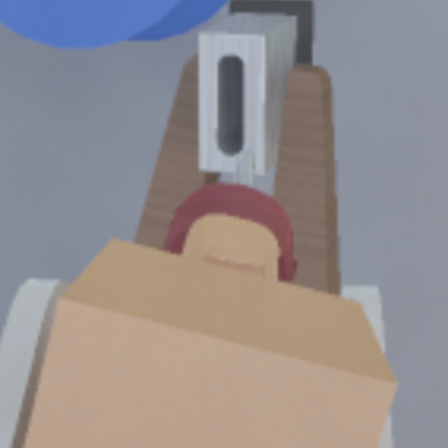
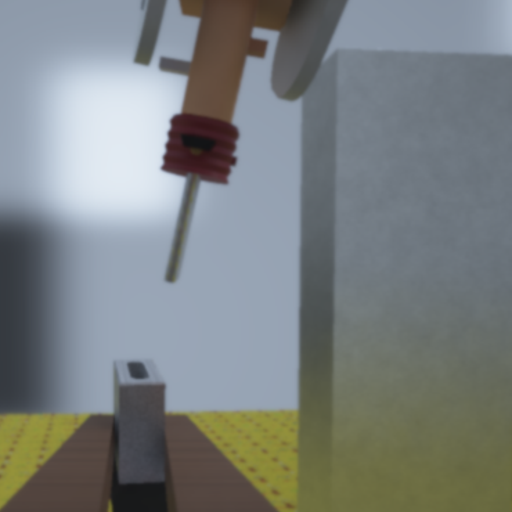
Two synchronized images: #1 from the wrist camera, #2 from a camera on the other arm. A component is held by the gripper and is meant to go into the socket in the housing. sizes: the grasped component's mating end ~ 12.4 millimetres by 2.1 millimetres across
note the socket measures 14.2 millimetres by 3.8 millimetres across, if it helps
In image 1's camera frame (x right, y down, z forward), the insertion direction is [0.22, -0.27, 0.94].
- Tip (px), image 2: [171, 279]
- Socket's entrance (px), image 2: [137, 369]
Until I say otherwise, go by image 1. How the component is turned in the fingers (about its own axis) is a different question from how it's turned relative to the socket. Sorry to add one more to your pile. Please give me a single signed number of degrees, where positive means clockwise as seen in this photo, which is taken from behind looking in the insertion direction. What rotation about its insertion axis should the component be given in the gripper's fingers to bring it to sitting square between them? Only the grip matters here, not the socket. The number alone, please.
-14
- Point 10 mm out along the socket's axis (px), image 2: [137, 322]
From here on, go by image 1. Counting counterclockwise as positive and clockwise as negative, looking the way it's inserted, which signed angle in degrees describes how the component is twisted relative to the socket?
-14°
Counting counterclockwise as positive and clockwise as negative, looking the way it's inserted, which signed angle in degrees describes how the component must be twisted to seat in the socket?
14°
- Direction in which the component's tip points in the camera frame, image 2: [-0.20, 0.96, 0.20]
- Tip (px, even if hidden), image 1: [236, 195]
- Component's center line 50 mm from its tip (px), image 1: [203, 390]
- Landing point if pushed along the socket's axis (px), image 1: [272, 156]
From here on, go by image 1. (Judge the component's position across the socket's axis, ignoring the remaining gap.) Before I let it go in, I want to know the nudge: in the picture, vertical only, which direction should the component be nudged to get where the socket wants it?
Up
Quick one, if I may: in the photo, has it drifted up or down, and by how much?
Down, 6.8 mm
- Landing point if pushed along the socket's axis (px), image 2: [170, 377]
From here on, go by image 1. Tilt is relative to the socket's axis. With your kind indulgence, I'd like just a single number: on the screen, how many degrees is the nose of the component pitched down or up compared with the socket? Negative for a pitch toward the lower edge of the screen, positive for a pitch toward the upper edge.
+2°
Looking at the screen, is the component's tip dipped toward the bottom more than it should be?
No
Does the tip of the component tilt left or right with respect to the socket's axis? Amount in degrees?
Left, 11 degrees
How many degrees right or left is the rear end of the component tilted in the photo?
11° right.
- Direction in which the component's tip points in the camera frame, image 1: [0.02, -0.31, 0.95]
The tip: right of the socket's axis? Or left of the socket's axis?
Right
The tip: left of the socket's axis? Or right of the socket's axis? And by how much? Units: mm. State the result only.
Right, 5.8 mm
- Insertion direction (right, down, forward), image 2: [0.00, 0.98, 0.19]
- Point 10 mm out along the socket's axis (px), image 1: [210, 121]
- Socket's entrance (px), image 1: [230, 105]
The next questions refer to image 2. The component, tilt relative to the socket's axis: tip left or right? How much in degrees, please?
Left, 12 degrees
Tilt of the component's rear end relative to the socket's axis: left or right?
Right
